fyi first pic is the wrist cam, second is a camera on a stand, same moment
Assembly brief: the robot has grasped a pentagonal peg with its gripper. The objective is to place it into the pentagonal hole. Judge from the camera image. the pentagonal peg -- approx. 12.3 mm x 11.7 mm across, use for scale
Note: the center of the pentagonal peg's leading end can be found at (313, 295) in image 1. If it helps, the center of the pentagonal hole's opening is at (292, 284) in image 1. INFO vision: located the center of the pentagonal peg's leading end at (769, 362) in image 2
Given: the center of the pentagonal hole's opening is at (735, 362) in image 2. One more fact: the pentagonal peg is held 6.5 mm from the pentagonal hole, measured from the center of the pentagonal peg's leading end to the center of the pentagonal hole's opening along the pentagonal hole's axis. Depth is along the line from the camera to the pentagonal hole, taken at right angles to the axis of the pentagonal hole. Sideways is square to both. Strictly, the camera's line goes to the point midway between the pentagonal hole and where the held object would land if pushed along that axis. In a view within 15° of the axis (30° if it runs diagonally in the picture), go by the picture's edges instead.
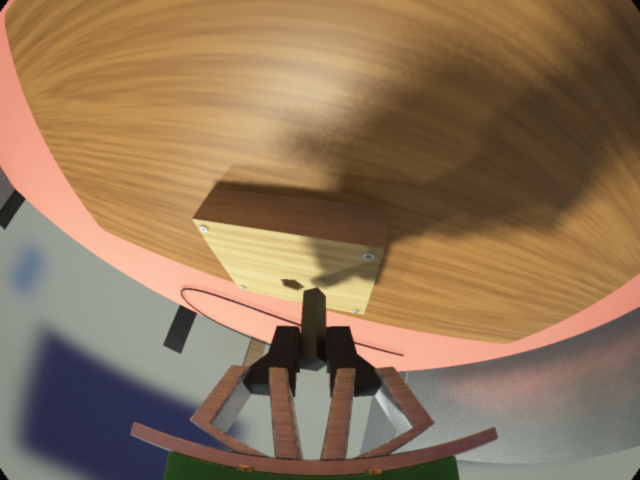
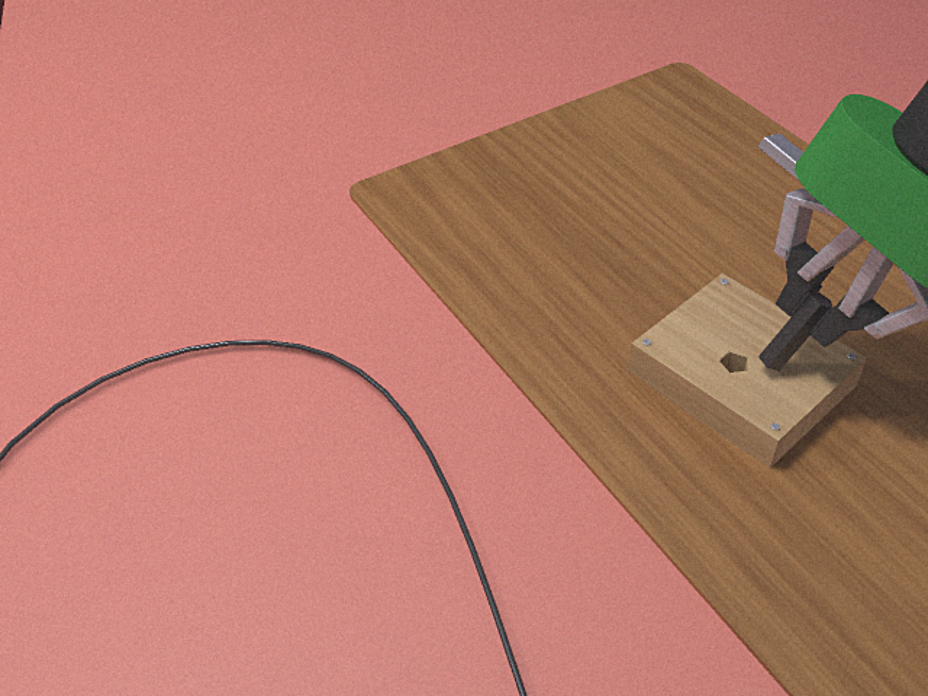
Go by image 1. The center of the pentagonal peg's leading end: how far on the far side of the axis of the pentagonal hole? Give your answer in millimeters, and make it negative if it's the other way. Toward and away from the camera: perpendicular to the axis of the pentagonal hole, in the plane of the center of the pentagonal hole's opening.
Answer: -9.1

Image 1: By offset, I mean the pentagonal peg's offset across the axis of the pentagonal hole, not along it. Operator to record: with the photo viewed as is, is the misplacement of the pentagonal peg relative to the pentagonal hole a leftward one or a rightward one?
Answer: Rightward

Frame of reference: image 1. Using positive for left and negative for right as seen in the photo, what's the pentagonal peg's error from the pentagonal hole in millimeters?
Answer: -12.9 mm

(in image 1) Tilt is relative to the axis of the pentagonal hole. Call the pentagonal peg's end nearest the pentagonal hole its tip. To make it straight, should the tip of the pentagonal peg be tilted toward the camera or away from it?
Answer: The tip should be tilted 26.2° toward the camera.

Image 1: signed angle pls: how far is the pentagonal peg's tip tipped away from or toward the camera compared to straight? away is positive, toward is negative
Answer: +26.2°

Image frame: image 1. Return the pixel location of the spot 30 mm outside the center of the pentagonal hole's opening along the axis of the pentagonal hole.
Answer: (277, 334)

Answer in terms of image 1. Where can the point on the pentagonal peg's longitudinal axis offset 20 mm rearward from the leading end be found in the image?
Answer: (312, 324)

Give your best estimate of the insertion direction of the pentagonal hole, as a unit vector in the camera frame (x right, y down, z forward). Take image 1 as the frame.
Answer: [0.22, -0.79, 0.57]

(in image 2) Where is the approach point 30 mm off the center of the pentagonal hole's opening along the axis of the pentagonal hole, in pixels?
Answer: (745, 319)

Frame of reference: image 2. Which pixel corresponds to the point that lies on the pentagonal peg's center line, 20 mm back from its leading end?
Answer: (793, 333)

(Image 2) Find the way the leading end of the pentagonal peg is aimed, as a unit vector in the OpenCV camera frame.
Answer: [-0.42, 0.70, 0.57]

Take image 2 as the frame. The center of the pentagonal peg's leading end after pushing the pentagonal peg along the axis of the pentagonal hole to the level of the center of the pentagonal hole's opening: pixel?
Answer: (766, 371)

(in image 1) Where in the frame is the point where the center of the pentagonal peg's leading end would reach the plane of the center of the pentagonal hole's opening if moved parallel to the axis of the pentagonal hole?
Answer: (316, 285)
